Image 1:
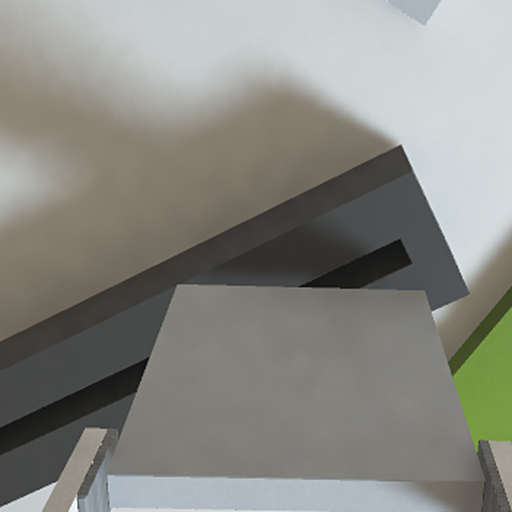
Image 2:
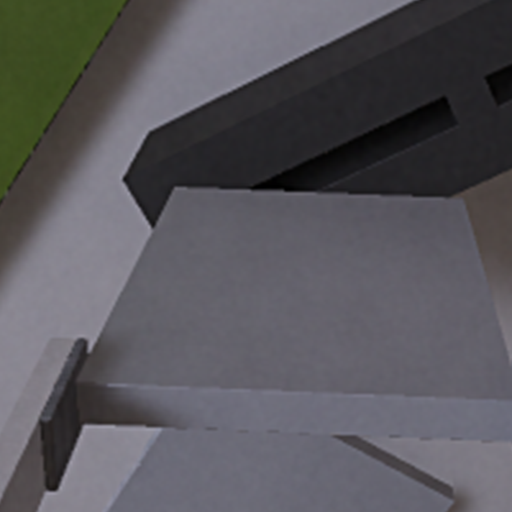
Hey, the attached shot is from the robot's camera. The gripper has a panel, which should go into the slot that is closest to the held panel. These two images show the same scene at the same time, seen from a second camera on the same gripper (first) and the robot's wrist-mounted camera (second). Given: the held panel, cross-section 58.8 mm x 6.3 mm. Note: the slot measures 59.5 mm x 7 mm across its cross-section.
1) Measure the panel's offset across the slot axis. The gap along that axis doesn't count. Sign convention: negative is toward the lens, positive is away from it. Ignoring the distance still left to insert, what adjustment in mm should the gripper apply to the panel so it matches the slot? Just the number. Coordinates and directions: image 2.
-4.4
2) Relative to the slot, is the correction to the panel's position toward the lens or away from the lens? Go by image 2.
Toward the lens
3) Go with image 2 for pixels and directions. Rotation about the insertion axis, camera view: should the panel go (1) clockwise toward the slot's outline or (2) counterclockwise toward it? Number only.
2
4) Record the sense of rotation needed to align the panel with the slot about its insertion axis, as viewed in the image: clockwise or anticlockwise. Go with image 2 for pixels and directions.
anticlockwise
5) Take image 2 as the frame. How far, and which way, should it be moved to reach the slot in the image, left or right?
0.9 mm right
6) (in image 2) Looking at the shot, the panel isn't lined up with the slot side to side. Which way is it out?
Left
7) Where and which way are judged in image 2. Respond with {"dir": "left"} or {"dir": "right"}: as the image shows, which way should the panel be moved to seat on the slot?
{"dir": "right"}
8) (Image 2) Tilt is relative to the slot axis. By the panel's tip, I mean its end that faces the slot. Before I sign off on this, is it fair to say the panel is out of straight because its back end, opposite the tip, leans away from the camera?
No
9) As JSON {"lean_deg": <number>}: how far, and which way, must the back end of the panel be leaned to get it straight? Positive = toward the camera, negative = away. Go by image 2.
{"lean_deg": -1.7}
